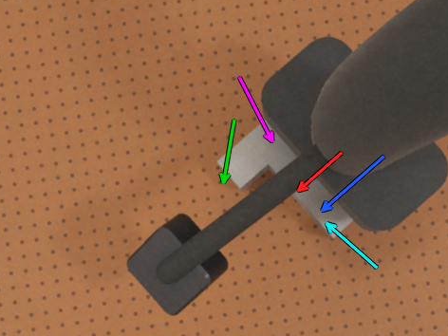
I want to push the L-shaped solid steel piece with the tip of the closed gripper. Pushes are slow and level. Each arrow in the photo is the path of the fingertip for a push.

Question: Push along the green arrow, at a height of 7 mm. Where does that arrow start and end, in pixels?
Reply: From [234, 120] to [223, 182]

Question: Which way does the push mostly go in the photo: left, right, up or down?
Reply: down

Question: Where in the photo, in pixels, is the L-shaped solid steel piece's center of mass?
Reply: [288, 175]

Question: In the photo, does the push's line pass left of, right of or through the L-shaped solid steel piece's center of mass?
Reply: Left of it

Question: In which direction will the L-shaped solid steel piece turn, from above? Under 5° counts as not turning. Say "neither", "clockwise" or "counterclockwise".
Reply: counterclockwise
